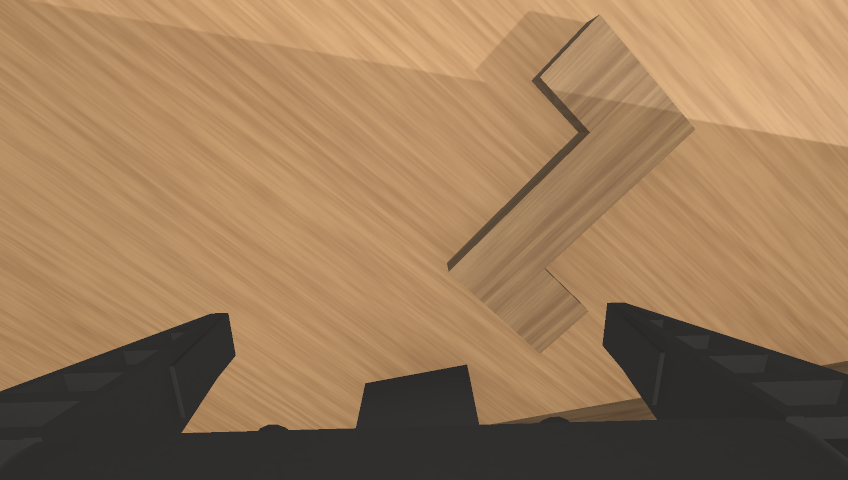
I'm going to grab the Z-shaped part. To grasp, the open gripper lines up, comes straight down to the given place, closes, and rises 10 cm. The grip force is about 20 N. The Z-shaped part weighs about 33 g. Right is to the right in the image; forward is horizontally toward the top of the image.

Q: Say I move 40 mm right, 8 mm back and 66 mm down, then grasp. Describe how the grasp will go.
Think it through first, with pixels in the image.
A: Open fingertips: (397, 274) and (625, 268)
Their height above the table: 8 mm
Way in: clear.
The fingers overlap it by 4 mm from their tips.
Width at the pads: 49 mm
Once gripped, the pads press on it about 20° from head-on.
Weight: about 33 g
Center of mass: (561, 201), 38 mm horizontally from the middle of where it's gripped
The pads can hold that.
Answer: It's held firmly, and lifts cleanly.

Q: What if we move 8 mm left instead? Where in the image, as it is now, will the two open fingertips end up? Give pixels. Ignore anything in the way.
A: (203, 334) and (575, 324)

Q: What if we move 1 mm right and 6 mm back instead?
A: (239, 354) and (605, 344)

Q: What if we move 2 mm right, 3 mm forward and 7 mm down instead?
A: (248, 310) and (599, 300)

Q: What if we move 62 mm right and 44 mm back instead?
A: (460, 466) and (791, 456)

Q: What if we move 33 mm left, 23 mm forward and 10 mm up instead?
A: (48, 264) and (490, 252)

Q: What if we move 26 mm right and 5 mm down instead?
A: (336, 324) and (689, 314)

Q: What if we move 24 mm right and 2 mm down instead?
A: (326, 329) and (689, 319)
